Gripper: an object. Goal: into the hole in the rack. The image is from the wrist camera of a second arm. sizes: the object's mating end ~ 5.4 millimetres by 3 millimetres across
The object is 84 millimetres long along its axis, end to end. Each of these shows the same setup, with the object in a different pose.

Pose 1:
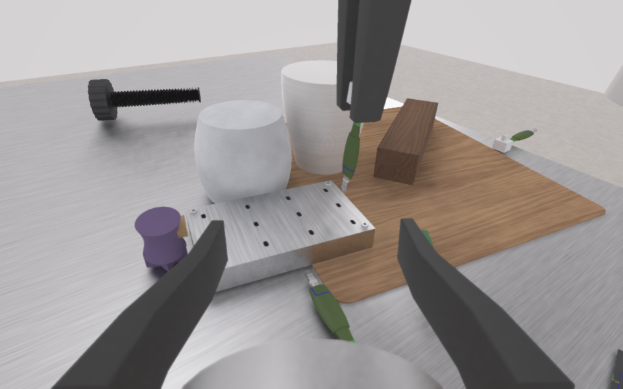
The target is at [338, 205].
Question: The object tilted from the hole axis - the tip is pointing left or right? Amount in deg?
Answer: 5° left

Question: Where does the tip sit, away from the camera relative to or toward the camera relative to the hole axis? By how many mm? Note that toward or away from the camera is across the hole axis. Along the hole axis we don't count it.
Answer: 1.9 mm away

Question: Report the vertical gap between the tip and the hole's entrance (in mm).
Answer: 12.2

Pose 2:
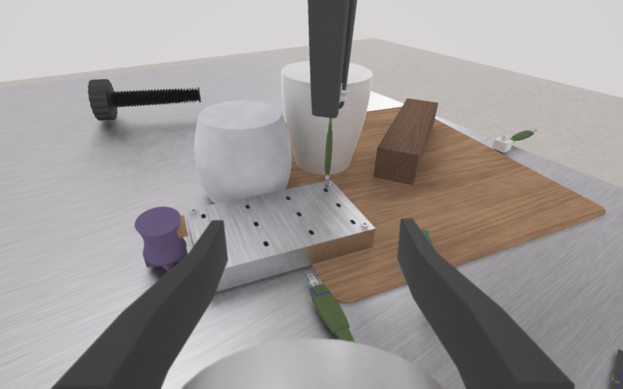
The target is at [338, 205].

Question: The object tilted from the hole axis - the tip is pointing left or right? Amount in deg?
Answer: 0°

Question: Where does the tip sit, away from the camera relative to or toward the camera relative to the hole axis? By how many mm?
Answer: 24.0 mm away

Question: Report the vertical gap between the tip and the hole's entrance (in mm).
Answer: 0.2
